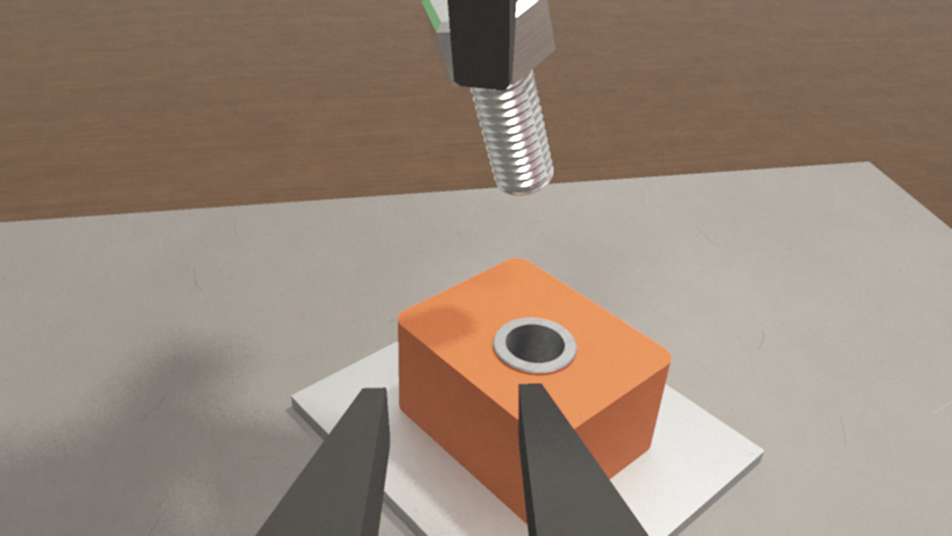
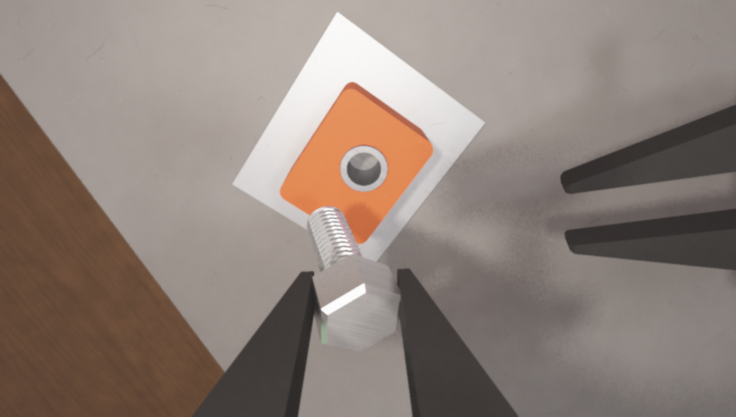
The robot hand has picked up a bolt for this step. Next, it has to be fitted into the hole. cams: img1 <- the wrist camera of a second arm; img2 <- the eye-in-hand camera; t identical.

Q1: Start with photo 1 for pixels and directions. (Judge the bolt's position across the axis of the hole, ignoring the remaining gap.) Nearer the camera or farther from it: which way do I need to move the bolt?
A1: Nearer the camera.

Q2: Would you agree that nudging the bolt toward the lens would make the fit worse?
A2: No

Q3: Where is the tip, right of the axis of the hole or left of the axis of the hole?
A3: left

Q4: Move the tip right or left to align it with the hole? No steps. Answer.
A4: right

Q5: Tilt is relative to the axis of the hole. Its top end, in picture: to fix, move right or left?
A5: right

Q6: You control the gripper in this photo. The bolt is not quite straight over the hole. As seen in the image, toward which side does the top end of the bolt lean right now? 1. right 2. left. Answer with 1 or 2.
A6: 2

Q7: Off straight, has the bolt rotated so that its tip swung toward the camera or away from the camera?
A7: Away from the camera

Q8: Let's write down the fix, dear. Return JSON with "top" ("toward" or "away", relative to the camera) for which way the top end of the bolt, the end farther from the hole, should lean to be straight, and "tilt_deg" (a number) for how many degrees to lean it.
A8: {"top": "away", "tilt_deg": 14}
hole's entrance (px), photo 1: (535,343)
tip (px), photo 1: (524,176)
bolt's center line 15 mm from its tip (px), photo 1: (514,133)
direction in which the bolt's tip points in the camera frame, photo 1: [0.22, 0.66, 0.72]
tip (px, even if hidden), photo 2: (325,221)
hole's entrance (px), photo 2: (363,169)
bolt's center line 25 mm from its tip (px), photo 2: (340,260)
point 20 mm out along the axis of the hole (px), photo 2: (364,182)
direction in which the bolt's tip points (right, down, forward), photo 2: [-0.28, -0.53, 0.80]
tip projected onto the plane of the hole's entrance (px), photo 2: (332,187)
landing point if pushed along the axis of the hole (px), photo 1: (513,304)

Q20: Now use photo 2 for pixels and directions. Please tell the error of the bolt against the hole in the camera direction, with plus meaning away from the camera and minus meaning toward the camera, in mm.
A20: +11 mm

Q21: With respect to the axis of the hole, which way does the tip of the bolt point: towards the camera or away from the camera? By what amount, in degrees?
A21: 10° towards

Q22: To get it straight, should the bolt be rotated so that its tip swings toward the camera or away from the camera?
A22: Away from the camera
